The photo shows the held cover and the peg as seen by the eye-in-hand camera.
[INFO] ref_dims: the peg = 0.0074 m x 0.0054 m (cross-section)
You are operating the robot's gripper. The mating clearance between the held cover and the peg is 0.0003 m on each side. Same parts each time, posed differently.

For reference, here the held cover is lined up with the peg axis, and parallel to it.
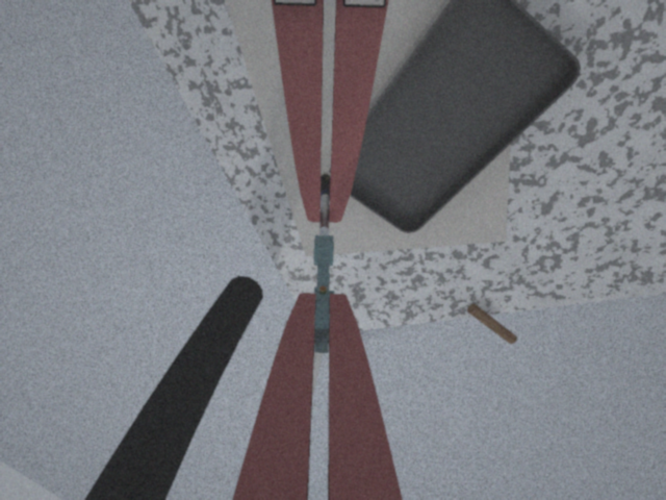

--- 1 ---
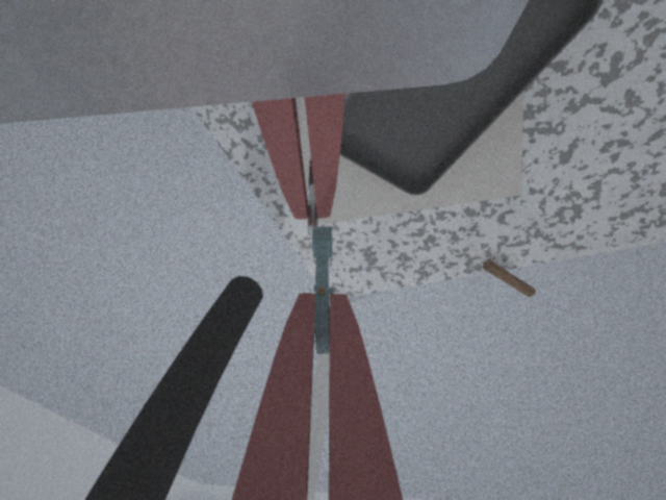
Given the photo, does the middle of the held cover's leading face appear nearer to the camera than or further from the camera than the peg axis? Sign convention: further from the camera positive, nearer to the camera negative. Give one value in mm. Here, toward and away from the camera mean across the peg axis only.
+0.8
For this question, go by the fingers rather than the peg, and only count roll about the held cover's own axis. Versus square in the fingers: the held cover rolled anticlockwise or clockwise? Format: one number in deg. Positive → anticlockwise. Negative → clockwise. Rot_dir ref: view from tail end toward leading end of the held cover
+2.8
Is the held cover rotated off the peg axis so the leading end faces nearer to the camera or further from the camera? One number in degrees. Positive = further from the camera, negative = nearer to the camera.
0.0
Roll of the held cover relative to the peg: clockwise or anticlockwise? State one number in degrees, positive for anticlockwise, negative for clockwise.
-2.5
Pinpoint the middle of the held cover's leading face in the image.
[322, 234]
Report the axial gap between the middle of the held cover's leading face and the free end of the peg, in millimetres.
1.2

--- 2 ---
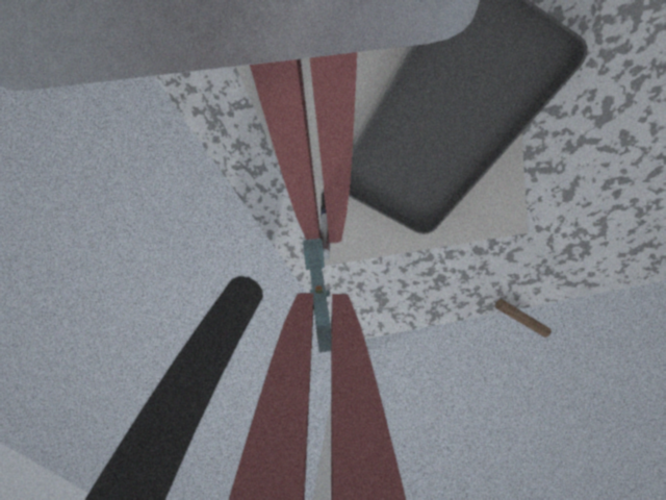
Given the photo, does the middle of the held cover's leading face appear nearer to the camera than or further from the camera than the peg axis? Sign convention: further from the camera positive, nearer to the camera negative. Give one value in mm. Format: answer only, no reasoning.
-5.7
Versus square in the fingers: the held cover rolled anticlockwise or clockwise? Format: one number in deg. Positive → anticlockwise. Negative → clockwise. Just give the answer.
+4.7
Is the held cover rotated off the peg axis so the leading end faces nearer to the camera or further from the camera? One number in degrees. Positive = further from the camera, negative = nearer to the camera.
+3.4
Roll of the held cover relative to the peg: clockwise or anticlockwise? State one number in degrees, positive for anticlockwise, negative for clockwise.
-2.2
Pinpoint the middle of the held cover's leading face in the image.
[312, 248]
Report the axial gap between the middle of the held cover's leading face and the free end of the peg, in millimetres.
1.3

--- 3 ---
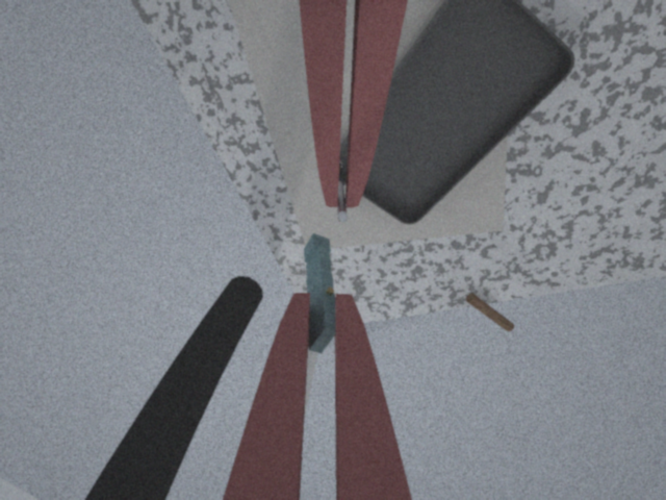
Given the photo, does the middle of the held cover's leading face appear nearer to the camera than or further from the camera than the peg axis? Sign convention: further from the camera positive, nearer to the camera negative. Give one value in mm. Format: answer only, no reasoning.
+2.3
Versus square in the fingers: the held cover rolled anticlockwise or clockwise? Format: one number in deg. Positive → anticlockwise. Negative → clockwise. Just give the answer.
-25.3
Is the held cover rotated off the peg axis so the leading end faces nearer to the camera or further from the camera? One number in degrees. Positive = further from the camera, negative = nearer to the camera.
-0.2
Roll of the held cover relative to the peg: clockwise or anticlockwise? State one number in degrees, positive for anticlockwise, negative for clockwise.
-25.3
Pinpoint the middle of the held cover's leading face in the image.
[316, 244]
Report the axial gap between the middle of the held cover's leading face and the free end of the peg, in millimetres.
20.5

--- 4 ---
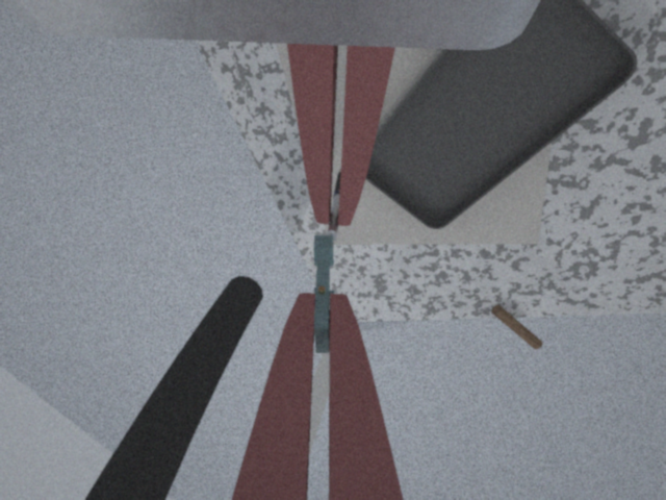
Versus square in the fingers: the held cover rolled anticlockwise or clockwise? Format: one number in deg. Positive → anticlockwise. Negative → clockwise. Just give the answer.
+3.2
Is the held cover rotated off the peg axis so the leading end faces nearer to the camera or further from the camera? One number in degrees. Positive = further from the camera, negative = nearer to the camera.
+4.0
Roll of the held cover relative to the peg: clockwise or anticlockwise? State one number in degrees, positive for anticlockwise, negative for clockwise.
+3.2
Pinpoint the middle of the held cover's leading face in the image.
[324, 244]
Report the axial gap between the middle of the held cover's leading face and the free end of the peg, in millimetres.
7.0

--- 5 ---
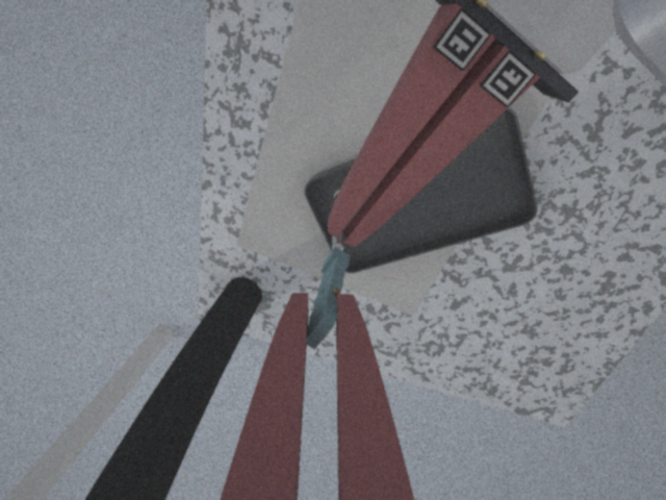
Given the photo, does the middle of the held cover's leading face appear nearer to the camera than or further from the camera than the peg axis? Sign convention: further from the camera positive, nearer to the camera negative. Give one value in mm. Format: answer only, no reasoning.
-0.1
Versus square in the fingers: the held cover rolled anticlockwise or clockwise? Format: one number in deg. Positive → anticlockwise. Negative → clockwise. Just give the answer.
-30.5
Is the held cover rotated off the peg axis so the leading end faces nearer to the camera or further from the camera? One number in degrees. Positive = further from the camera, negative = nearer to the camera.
+8.0
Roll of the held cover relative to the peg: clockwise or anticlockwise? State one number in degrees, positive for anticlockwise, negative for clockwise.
+2.0
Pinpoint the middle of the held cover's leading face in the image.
[337, 259]
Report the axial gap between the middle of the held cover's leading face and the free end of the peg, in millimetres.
9.0
